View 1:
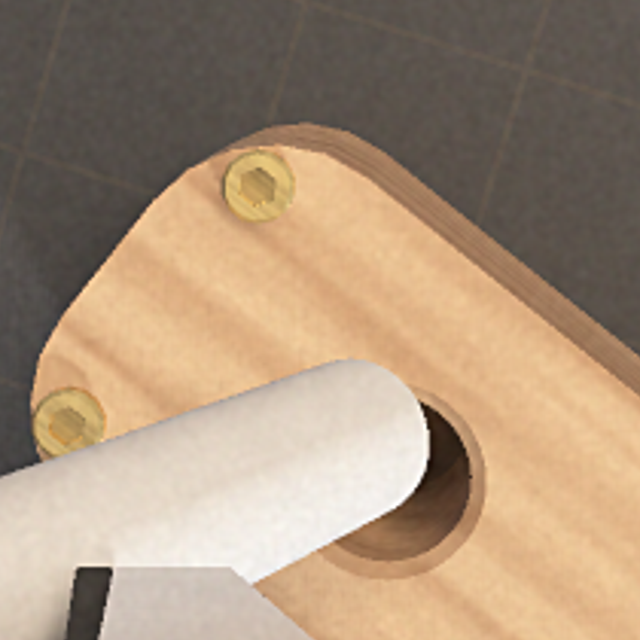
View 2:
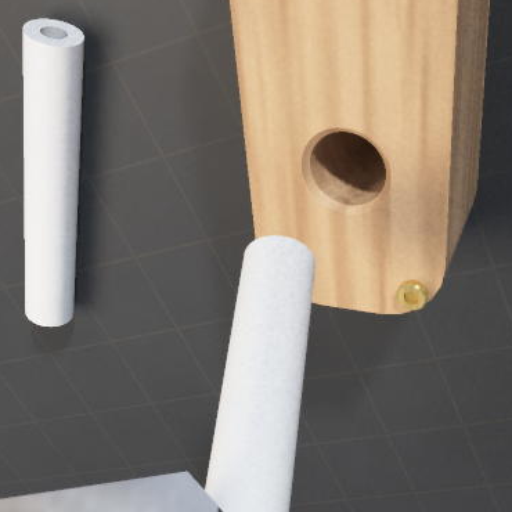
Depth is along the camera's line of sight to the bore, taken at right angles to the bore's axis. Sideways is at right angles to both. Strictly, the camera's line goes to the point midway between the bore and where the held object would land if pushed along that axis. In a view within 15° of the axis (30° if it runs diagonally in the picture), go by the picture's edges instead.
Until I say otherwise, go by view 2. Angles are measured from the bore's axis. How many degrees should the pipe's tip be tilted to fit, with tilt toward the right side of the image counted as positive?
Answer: 18°
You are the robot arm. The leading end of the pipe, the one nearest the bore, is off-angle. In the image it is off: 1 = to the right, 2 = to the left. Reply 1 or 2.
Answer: 2
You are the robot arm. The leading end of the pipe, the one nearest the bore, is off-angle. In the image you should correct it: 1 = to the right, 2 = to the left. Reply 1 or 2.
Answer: 1
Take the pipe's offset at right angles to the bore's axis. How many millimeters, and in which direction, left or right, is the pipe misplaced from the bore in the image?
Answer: 1.1 mm, left
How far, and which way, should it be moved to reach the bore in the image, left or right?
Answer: 1.1 mm right
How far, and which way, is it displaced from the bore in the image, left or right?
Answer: 1.1 mm left
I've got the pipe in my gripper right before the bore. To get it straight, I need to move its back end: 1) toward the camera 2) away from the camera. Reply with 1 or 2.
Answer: 1
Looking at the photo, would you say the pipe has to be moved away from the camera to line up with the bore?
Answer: No
